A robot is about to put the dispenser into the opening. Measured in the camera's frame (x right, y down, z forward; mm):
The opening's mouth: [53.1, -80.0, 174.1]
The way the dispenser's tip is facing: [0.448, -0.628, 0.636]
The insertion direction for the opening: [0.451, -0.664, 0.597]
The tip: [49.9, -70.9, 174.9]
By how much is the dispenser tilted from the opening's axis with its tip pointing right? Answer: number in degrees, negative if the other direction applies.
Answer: 0
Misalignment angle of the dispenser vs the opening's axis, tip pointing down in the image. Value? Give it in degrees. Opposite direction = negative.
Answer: 3
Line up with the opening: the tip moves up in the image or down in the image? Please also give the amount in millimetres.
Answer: 7 mm up
